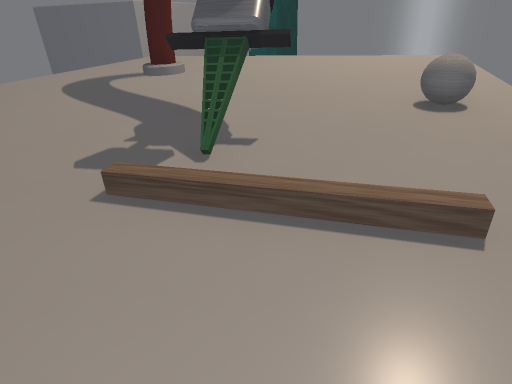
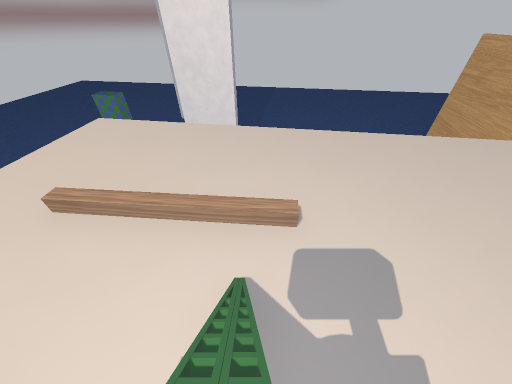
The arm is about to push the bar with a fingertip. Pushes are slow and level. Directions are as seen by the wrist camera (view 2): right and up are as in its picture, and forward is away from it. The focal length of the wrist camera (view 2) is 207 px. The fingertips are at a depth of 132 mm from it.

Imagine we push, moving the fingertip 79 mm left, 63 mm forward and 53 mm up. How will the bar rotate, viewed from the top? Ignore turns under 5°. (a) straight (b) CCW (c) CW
a
